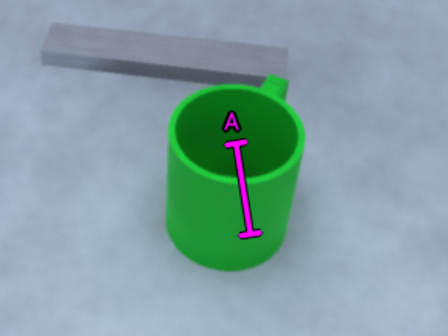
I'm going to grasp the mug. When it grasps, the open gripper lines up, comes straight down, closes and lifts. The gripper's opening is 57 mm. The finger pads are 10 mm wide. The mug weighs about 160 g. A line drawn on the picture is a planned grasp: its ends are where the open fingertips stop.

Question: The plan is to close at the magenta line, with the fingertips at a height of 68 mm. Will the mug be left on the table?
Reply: No
